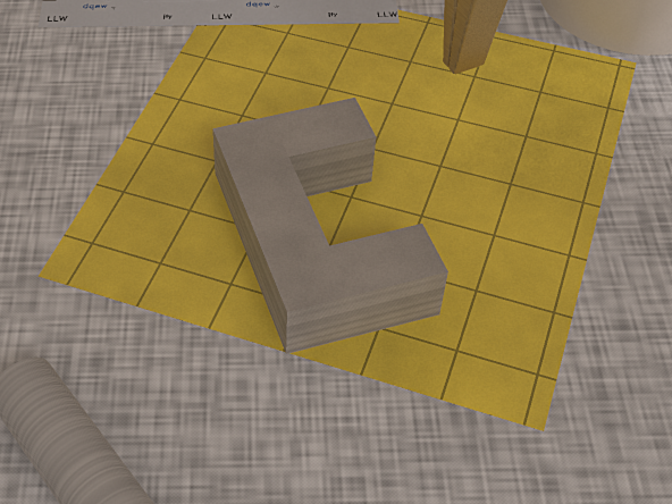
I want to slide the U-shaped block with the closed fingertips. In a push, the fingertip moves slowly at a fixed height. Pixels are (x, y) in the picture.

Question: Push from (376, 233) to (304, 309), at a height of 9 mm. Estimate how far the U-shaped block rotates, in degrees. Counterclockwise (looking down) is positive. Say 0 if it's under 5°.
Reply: -26
